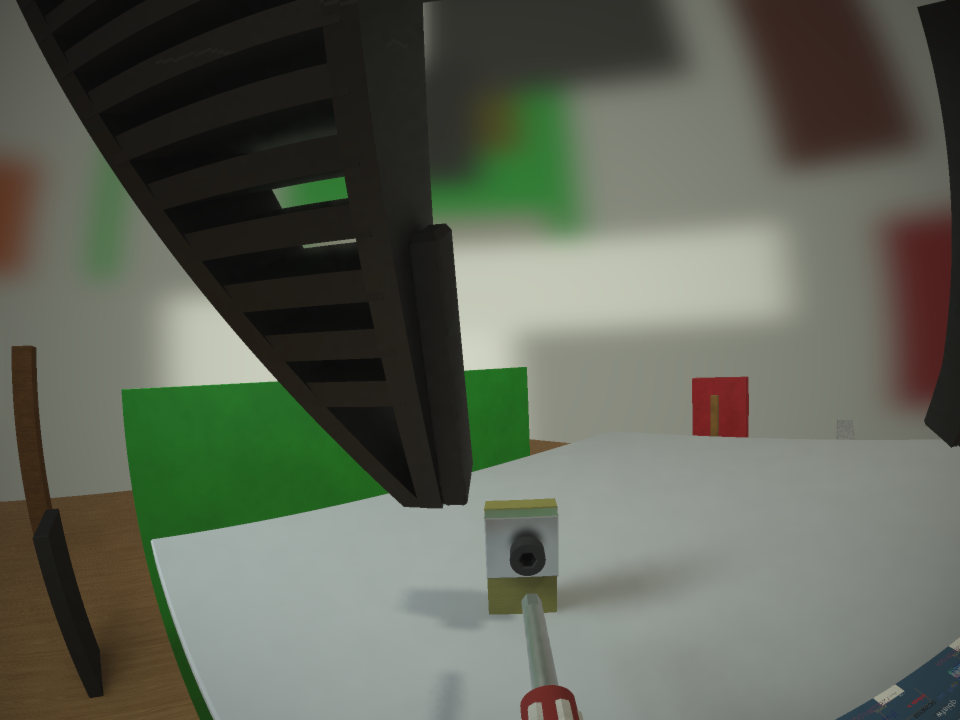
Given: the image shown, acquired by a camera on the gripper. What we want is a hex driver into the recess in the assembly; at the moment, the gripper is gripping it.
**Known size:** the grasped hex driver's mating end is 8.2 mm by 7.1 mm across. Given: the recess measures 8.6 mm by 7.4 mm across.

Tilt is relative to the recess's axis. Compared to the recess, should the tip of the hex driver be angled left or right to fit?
Right.
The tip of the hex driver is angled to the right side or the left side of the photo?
It is angled to the left side.
